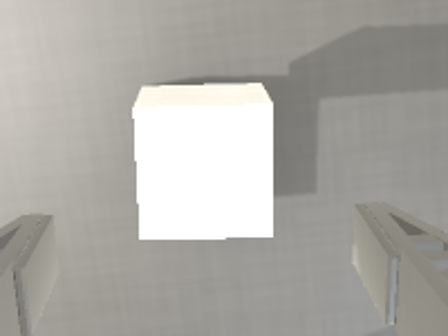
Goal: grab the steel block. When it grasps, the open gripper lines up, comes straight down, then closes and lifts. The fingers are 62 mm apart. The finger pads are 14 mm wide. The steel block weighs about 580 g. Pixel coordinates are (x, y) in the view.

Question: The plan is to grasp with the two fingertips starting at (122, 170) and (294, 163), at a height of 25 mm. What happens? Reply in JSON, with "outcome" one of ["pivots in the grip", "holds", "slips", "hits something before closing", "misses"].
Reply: {"outcome": "holds"}
